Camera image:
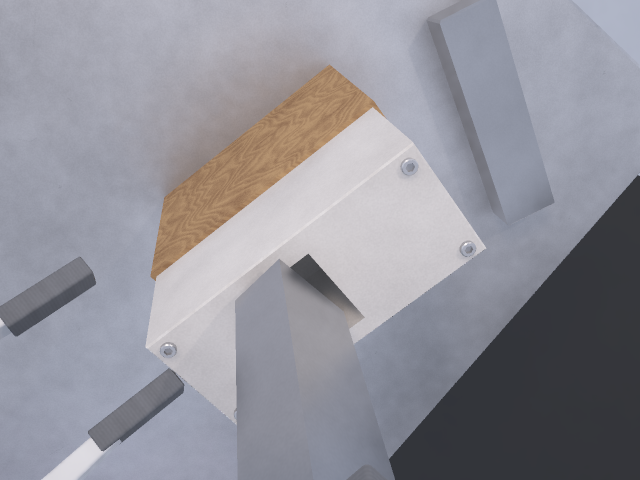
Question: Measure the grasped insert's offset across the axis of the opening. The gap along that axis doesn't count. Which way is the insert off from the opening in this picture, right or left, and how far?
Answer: Left, 6.4 mm
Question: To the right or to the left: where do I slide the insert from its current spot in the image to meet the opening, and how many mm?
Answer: To the right, 6.4 mm
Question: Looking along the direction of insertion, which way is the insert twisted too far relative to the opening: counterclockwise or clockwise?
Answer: counterclockwise
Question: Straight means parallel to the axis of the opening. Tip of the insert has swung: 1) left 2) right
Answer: 2
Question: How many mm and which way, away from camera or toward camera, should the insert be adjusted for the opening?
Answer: 6.2 mm away from the camera.
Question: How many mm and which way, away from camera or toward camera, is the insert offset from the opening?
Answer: 6.2 mm toward the camera.
